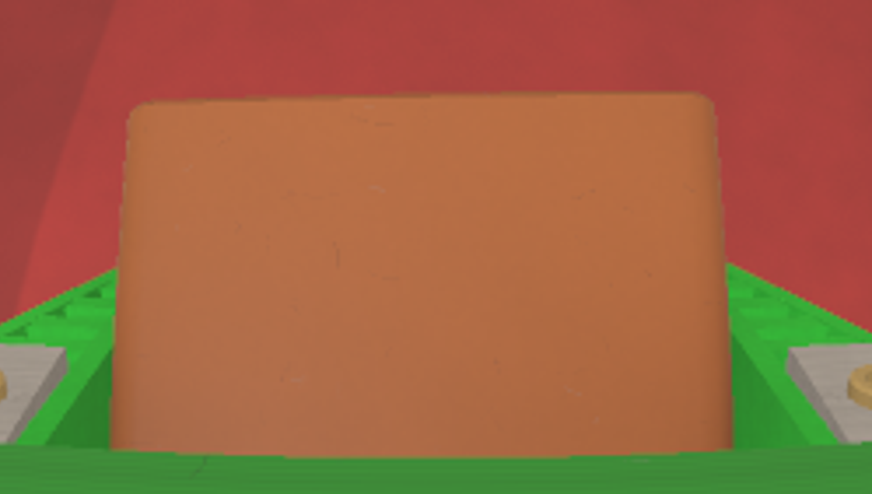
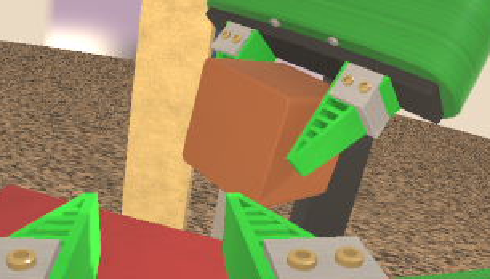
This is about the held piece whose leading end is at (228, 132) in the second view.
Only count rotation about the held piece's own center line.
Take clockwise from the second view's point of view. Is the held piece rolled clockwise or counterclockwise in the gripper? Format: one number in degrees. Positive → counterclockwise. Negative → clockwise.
-3
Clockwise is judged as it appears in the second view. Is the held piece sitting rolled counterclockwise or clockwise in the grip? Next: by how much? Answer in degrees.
3° clockwise
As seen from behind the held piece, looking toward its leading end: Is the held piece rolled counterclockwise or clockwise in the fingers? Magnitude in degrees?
3° counterclockwise
